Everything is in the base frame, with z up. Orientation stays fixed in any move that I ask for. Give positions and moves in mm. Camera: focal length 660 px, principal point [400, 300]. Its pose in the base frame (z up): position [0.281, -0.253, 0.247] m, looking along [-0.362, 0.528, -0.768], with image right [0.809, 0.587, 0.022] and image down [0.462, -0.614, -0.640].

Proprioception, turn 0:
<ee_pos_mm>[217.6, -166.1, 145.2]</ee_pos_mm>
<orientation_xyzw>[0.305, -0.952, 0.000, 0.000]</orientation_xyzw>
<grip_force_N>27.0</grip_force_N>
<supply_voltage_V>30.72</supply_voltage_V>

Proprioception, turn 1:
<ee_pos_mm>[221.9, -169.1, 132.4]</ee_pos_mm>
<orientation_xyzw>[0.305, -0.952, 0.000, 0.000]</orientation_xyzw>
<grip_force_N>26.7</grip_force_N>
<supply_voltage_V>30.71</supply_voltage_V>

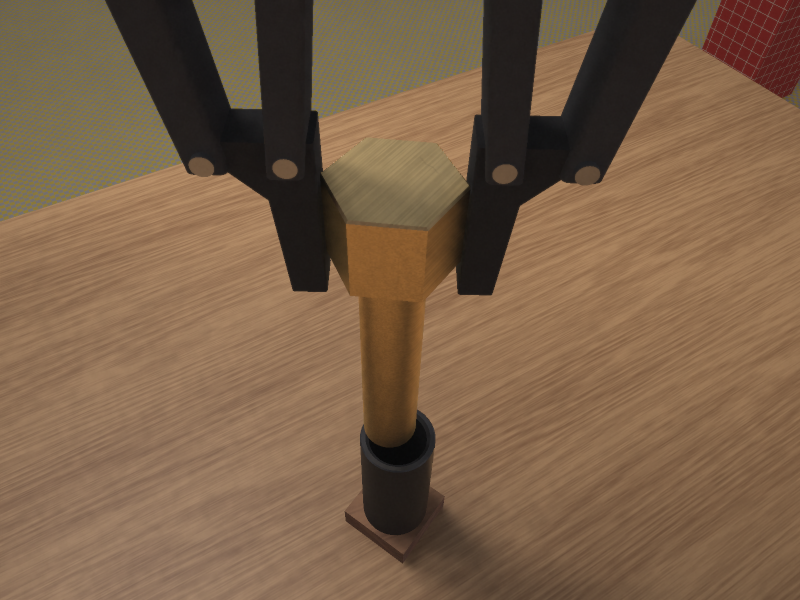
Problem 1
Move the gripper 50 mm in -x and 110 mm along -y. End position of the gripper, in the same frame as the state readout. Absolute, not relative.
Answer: [171.9, -279.1, 132.4]

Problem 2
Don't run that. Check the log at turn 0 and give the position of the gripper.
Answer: [217.6, -166.1, 145.2]

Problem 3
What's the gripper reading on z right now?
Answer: 132.4

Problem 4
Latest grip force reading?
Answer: 26.7 N
